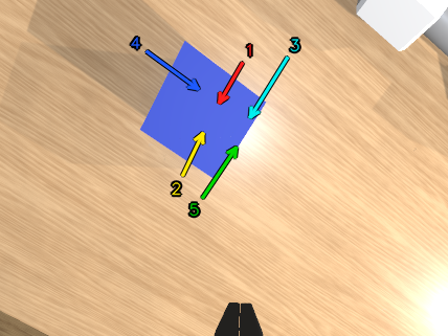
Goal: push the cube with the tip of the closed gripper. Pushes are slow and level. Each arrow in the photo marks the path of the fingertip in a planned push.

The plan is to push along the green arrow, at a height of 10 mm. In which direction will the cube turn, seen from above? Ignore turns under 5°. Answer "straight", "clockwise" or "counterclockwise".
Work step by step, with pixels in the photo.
The push goes from [202, 197] to [236, 147].
In the photo, it goes mostly up.
The center of mass is at [207, 118].
The push's line passes right of the center of mass.
Pushing up, right of the center of mass, turns it counterclockwise.
Answer: counterclockwise
